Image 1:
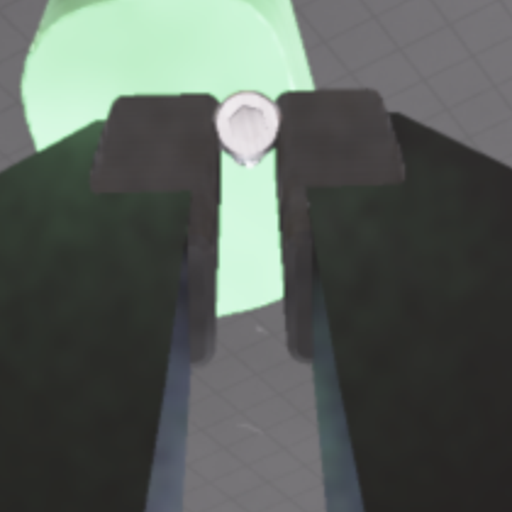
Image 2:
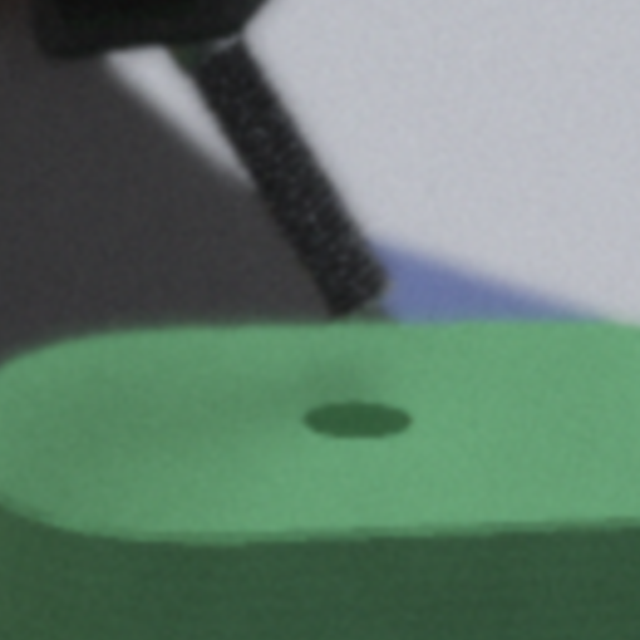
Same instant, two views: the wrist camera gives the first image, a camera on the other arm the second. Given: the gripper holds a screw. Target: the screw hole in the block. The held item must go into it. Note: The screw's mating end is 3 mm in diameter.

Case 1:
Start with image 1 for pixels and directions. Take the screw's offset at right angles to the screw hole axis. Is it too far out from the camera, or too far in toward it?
Too far in toward the camera, 1 mm.

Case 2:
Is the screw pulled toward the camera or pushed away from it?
pulled

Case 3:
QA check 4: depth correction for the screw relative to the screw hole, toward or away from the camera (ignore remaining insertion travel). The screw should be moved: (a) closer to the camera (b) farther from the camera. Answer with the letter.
b

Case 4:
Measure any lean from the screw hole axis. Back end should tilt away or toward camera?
away

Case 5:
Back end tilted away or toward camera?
toward

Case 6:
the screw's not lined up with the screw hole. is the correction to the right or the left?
to the left

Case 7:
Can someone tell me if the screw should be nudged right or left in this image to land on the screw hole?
It should be nudged left.
